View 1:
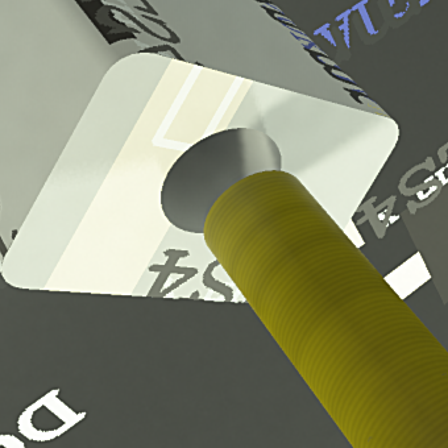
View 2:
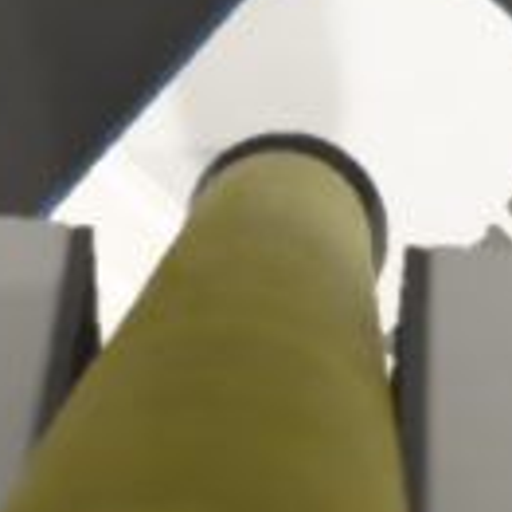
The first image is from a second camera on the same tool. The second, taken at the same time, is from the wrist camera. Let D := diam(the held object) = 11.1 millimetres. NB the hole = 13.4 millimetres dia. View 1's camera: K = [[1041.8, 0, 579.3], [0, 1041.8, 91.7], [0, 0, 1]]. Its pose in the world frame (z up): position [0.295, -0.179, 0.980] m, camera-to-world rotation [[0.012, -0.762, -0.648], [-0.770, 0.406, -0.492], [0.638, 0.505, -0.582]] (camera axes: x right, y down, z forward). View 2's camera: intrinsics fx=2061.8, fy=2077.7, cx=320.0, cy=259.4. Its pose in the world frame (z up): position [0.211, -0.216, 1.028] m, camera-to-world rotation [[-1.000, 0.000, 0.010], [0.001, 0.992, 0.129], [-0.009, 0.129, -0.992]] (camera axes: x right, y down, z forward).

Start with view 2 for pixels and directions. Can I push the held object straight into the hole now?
Yes. It's lined up and straight, so push it straight in.

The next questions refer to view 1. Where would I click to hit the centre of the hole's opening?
(223, 181)

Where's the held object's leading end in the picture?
(255, 215)

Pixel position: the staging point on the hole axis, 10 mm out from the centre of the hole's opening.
(266, 236)

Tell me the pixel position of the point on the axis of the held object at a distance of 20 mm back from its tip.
(355, 340)

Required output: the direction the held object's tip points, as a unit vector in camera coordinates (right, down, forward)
[-0.64, -0.51, 0.58]

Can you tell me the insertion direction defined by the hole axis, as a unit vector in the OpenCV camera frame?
[-0.64, -0.50, 0.58]

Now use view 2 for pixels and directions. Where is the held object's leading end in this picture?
(279, 242)

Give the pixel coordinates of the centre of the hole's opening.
(285, 235)

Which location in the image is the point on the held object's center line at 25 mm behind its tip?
(265, 305)

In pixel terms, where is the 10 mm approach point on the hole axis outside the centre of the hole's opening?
(280, 255)

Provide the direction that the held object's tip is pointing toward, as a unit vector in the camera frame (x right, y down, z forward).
[0.01, -0.13, 0.99]

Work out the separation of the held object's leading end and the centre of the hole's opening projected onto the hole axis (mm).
7

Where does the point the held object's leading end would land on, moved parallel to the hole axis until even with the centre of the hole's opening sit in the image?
(282, 229)

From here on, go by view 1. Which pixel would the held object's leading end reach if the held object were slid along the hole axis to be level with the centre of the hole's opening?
(226, 178)
